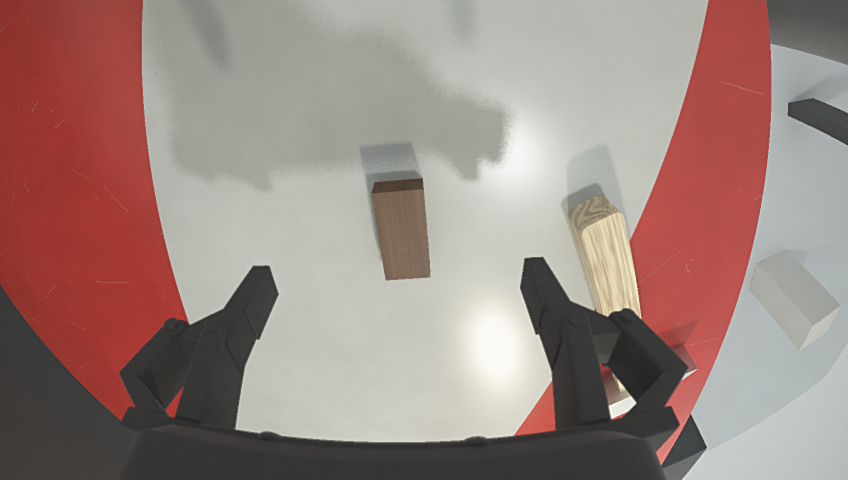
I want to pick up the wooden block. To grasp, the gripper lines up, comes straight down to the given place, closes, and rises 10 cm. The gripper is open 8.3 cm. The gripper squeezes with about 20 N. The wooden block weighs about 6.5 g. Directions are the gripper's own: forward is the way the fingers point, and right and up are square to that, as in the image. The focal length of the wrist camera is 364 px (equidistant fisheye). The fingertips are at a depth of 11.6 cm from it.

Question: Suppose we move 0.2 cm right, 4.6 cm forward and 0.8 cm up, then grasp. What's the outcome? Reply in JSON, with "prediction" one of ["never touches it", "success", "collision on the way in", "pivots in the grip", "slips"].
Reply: {"prediction": "success"}
